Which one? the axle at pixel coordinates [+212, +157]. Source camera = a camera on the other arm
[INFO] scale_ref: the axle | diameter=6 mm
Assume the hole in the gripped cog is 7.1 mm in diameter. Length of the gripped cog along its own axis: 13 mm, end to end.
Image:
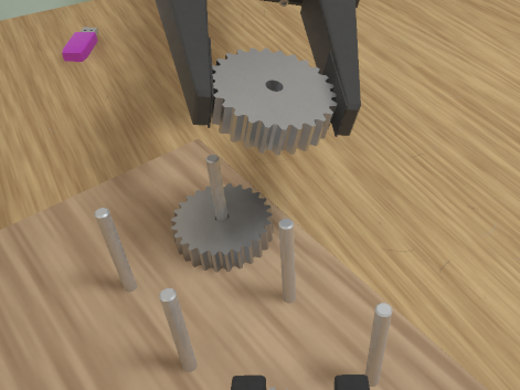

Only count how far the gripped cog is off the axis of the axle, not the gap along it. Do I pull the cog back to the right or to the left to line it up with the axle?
left
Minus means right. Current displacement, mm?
-26.3 mm
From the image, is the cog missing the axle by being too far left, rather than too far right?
No
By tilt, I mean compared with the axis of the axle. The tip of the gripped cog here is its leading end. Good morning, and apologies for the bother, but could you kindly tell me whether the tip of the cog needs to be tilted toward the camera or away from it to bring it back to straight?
Toward
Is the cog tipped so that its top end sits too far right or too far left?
right
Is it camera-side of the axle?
Yes.
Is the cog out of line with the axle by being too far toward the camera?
Yes
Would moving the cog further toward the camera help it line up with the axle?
No
